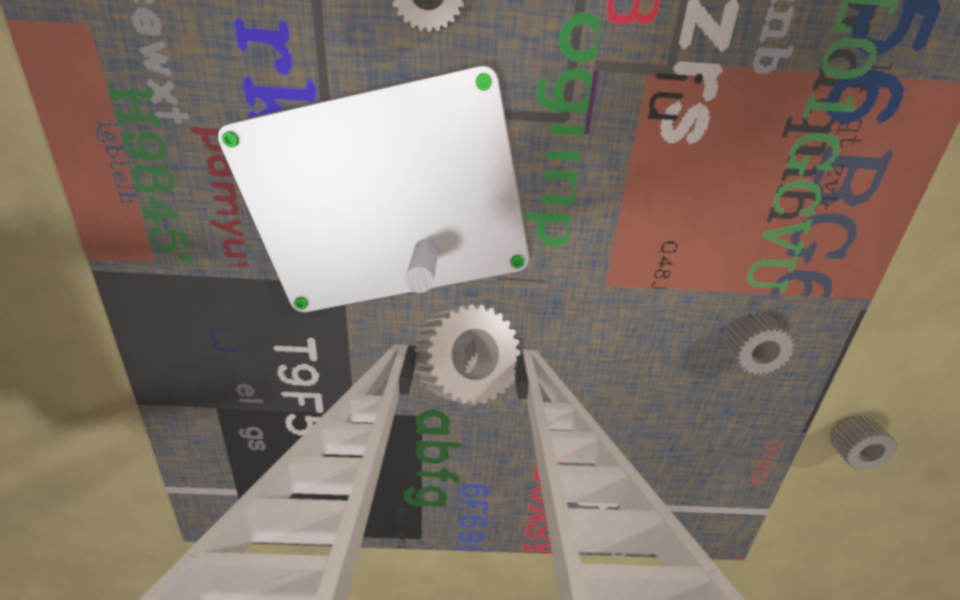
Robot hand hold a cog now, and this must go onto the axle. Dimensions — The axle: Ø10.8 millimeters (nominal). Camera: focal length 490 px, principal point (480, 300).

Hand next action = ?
Swing the cog's back end 16.1° left and 36.4° away from the camera, pivoting on its leading end. Move the cog 15.4 mm left and 4.6 mm away from the camera. Then slide it straight on.
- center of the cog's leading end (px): (456, 353)
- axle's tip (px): (419, 280)
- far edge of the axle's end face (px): (417, 292)
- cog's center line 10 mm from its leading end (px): (468, 354)
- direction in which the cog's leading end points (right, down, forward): [-0.38, 0.09, 0.92]
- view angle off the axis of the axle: 26.4°
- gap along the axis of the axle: 52.1 mm
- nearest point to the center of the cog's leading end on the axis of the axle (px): (400, 359)
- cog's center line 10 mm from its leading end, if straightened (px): (454, 375)
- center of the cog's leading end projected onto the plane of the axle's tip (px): (461, 275)
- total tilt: 39.4°
